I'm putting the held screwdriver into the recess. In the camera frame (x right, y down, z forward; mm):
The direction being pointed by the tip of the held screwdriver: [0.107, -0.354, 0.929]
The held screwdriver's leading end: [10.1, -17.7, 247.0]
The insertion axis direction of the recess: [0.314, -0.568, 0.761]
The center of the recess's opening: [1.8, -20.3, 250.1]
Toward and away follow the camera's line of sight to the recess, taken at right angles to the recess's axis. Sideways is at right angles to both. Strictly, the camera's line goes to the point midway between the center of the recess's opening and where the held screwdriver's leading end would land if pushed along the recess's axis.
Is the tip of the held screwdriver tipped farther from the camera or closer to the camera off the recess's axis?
Farther
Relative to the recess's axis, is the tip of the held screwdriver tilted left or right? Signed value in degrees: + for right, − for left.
-4
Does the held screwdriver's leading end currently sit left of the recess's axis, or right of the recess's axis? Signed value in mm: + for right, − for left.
8
